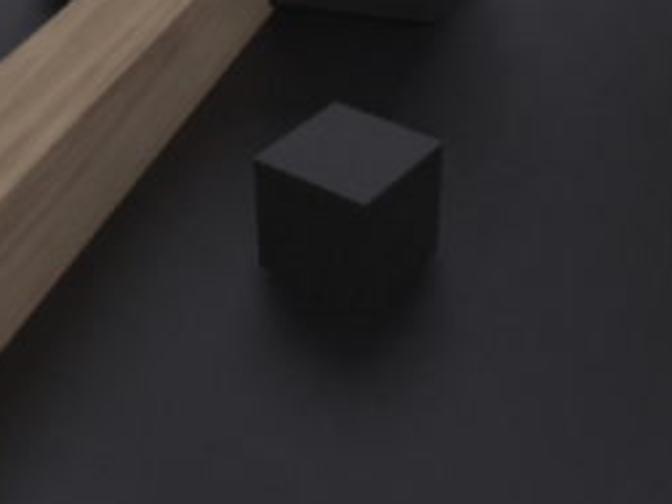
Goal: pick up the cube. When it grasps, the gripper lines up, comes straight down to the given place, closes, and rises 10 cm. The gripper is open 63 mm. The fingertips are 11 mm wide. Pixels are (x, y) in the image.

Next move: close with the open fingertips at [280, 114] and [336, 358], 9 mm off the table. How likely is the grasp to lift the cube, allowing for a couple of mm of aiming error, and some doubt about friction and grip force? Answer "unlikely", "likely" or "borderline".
unlikely
